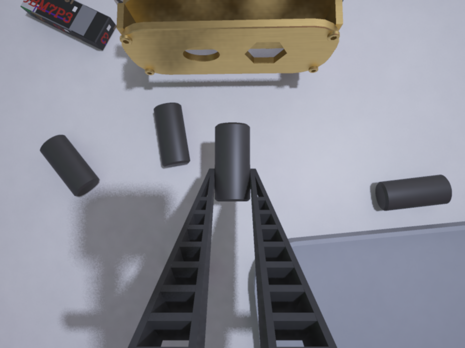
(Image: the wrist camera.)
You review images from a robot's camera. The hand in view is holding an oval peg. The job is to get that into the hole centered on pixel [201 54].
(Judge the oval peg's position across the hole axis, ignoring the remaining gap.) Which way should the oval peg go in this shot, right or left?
It should go left.
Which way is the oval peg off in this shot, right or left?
It's off to the right.
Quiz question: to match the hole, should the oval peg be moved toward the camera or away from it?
Toward it
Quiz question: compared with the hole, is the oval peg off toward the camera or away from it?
Away from it
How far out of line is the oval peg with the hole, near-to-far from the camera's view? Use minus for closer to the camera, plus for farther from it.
+1.5 mm
